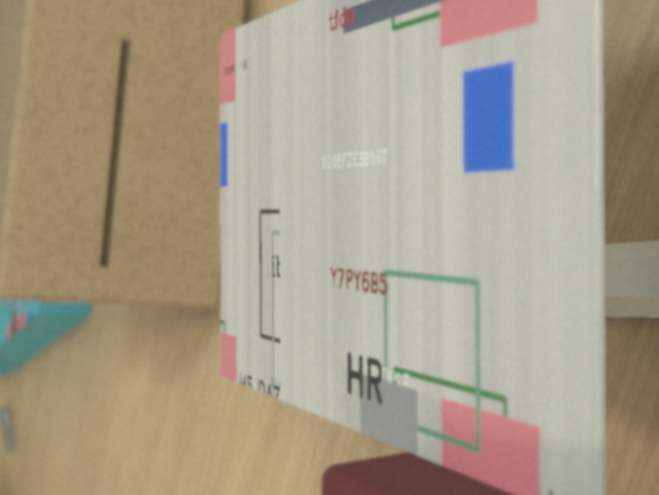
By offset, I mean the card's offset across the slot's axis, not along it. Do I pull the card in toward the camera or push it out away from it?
Push it out away from the camera, 11.2 mm.

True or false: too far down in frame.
True

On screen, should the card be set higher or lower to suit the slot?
higher

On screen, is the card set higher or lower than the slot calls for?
lower

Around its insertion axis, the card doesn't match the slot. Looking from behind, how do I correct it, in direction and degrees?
Clockwise by 6°

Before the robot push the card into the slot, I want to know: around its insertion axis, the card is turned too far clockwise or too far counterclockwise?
Too far counterclockwise

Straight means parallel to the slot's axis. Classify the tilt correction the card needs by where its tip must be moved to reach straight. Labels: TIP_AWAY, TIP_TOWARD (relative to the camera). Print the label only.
TIP_TOWARD

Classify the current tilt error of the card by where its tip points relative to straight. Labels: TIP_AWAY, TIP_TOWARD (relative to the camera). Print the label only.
TIP_AWAY
